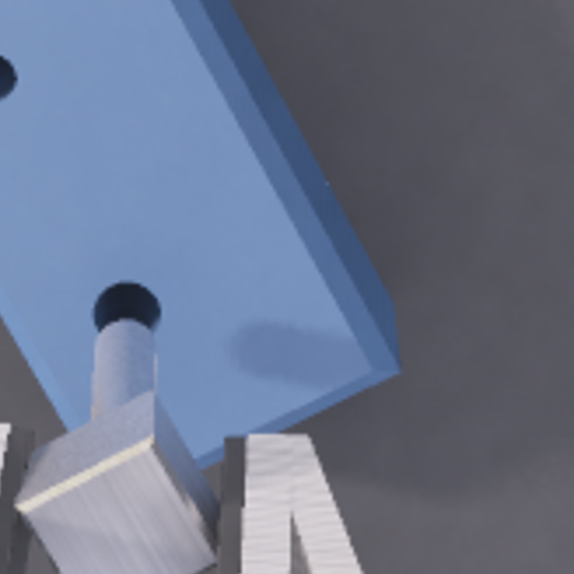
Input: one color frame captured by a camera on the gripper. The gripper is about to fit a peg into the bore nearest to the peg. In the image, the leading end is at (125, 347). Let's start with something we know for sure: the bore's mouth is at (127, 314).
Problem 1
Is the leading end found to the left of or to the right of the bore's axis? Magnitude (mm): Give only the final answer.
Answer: 0.5 mm right

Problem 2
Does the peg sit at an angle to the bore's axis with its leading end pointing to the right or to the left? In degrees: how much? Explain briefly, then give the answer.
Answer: Leading end at (125, 347)
30 mm back along its center line: (122, 499)
If it were straight, that would be at (96, 494)
The difference has a component of 27.3 px to the right
At about 13.71 px/mm, that's 27.3 / 13.71 = 2.0 mm
Its rear end leans asin(2.0 / 30) = 4° that way, so its leading end points to the left
Answer: 4° left

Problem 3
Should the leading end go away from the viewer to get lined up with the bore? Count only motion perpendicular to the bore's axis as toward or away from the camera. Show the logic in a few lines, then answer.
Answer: Leading end at (125, 347), bore at (127, 314)
Gap along the axis ≈ 5.8 mm
Pushed straight in, it lands at (130, 323)
Its miss has a component of 8.9 px away from the viewer
Scale that way ≈ 10.77 px/mm
Offset = 8.9 / 10.77 = 0.8 mm
Answer: No

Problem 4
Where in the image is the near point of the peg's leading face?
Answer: (131, 319)

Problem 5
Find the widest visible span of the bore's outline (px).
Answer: 68

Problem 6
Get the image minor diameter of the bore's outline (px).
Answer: 64

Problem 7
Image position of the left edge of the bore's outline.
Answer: (93, 307)

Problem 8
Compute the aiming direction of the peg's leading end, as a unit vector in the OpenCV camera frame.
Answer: [-0.09, -0.24, 0.97]

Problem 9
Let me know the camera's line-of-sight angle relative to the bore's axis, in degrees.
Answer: 20
